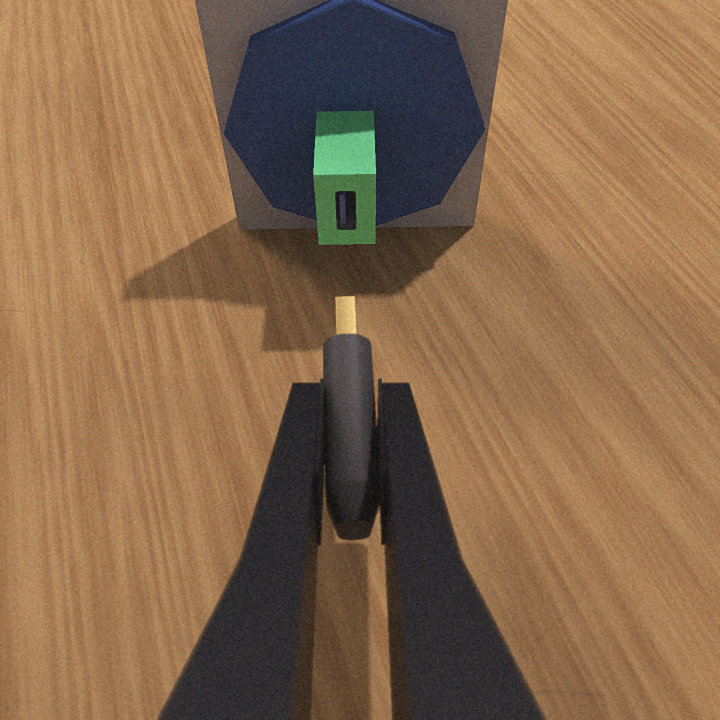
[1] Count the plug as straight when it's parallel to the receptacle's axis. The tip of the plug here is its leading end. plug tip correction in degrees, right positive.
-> 2
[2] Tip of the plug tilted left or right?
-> Left
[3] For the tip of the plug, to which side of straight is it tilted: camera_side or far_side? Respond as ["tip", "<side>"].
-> ["tip", "camera_side"]
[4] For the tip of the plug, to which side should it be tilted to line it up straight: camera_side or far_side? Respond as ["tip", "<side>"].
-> ["tip", "far_side"]
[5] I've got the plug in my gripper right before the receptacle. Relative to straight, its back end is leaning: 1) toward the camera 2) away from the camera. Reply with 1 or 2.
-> 2
